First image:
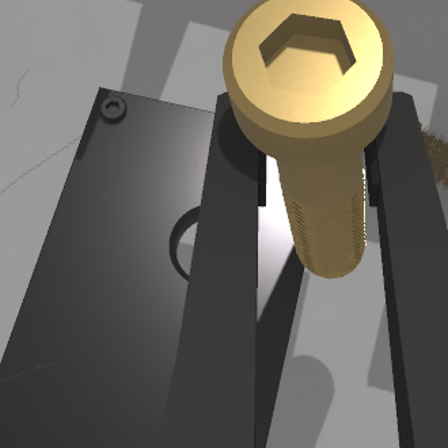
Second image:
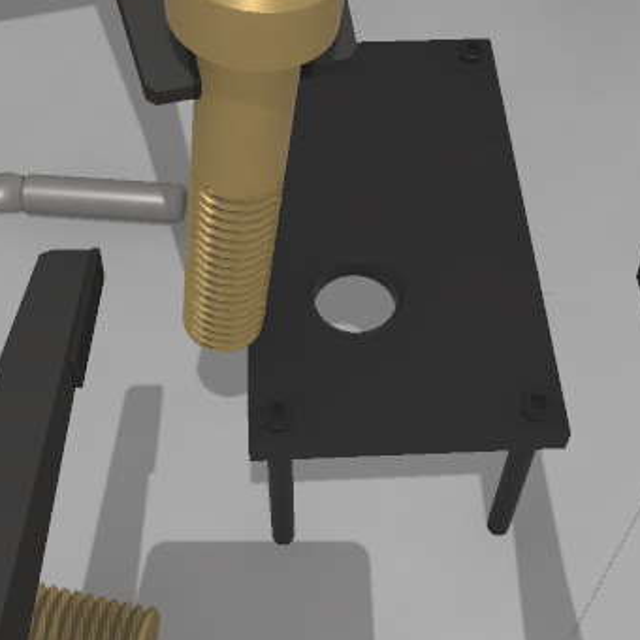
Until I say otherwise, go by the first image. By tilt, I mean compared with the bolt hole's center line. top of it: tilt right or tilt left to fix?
right
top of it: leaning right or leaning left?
left
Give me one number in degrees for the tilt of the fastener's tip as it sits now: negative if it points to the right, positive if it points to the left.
-7°
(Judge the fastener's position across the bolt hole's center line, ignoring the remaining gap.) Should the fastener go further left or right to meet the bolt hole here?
left
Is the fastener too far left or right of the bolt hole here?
right
